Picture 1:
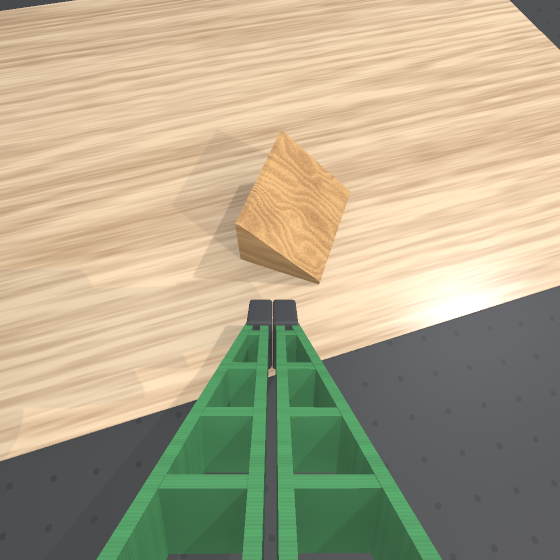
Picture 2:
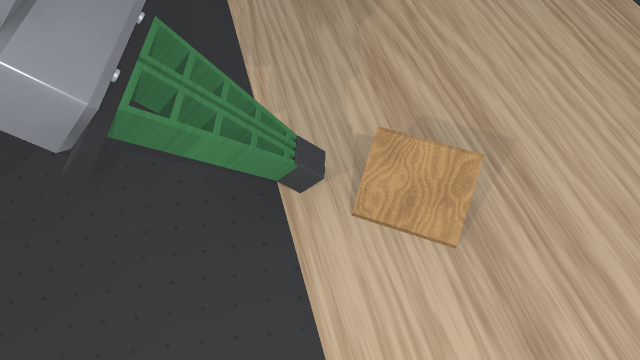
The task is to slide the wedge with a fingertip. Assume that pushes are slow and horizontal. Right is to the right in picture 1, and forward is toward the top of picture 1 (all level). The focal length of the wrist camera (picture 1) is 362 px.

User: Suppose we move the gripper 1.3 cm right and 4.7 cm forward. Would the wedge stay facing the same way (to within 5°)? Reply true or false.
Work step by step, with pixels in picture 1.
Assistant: The push goes from [272, 321] to [303, 222].
In picture 1, it goes mostly up.
The center of mass is at [288, 210].
The push's line passes right of the center of mass.
Pushing up, right of the center of mass, turns it counterclockwise.
Answer: false
